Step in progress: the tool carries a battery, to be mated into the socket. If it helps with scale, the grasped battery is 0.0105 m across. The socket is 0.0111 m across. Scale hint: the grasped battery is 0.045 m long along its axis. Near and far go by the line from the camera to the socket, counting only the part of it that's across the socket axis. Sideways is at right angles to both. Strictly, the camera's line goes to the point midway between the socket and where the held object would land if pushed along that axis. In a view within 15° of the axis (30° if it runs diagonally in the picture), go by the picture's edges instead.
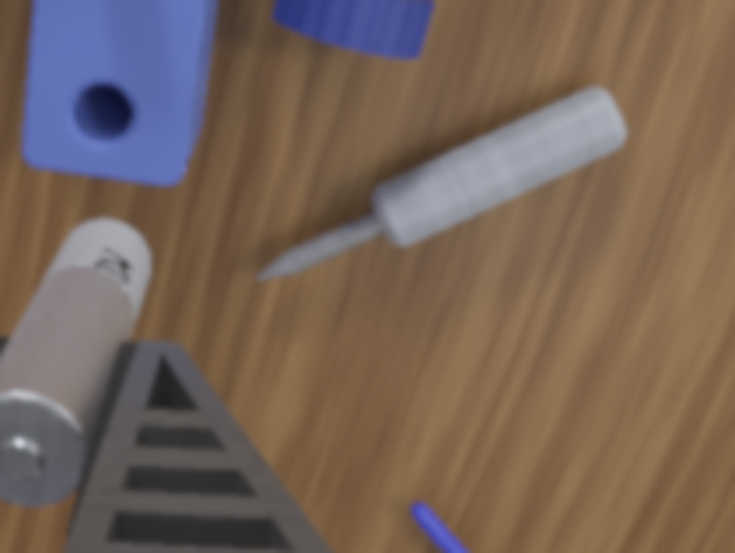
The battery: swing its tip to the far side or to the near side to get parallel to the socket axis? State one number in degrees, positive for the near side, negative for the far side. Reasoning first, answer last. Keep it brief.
If it were straight, the battery would be seen about 23° from end-on
It's seen about 22° from end-on
Its back end leans 23 - 22 = 1° to the near side, so its tip points to the far side
=> 1
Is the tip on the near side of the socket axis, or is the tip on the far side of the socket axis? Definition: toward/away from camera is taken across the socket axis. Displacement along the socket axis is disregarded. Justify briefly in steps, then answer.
Tip at (106, 261), socket at (101, 114)
Gap along the axis ≈ 76.0 mm
Pushed straight in, it lands at (179, 108)
Its miss has a component of 46.3 px to the near side
Scale that way ≈ 5.35 px/mm
Offset = 46.3 / 5.35 = 8.7 mm
=> near side
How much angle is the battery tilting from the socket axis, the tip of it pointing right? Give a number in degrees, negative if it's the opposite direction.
0
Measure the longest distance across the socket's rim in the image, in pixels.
61
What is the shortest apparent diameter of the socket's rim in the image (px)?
58
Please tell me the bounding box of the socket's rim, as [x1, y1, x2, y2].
[71, 84, 131, 144]
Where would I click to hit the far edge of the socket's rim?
(86, 139)
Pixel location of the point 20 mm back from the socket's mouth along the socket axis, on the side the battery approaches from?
(79, 143)
